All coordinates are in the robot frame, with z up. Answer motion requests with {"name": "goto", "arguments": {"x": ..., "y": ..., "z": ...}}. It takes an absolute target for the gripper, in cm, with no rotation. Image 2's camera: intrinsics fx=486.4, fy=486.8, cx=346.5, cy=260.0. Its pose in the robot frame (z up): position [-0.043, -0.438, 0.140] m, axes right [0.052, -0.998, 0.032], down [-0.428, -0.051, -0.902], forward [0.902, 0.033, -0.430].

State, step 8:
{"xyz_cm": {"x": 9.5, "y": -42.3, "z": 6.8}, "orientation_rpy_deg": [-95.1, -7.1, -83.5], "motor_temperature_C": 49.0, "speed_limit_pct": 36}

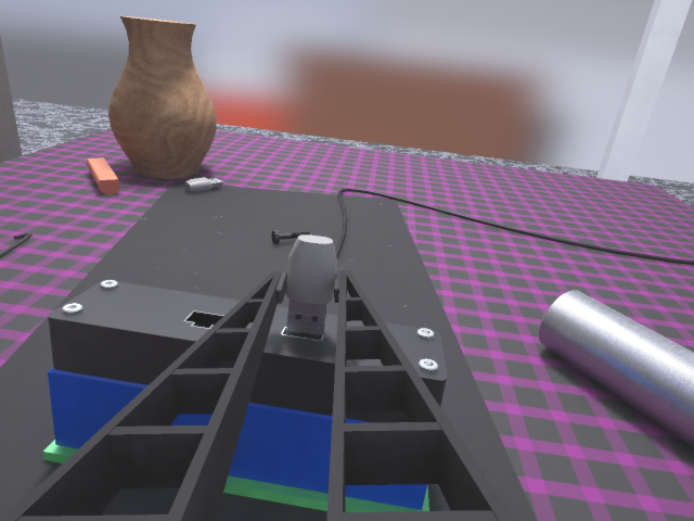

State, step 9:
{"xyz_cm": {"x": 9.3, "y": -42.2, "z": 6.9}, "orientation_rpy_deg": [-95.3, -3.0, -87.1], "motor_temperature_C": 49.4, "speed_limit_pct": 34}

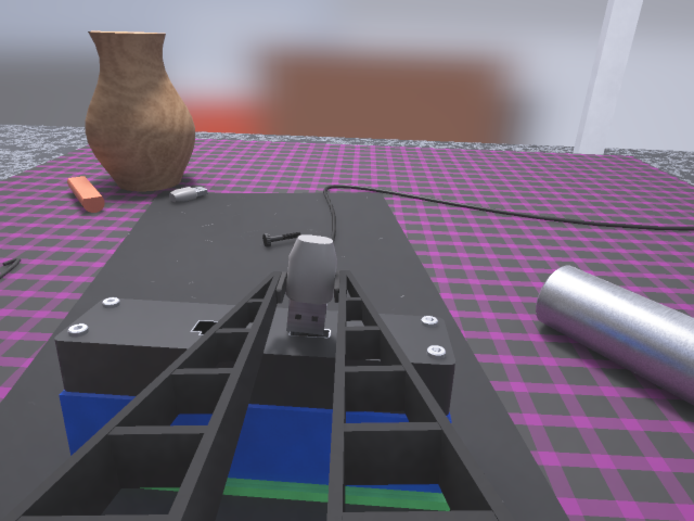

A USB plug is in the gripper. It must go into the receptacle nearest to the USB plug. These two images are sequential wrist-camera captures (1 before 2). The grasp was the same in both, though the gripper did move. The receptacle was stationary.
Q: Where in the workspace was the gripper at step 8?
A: {"x": 9.5, "y": -42.3, "z": 6.8}

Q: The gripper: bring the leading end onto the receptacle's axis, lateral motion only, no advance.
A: {"name": "goto", "arguments": {"x": 9.3, "y": -42.4, "z": 6.9}}

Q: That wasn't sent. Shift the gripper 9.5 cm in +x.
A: {"name": "goto", "arguments": {"x": 18.8, "y": -42.2, "z": 6.9}}
